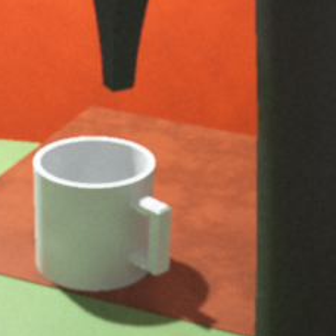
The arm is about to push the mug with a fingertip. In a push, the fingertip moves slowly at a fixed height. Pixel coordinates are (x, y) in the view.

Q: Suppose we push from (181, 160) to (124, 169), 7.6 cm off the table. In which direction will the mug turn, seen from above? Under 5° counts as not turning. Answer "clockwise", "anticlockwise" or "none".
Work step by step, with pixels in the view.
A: In the view, it goes mostly left.
The center of mass is at (99, 223). Projected to the push's height, it's at (99, 171).
The push's line passes through the center of mass.
Pushing left, through the center of mass, slides it with almost no turn.
Answer: none
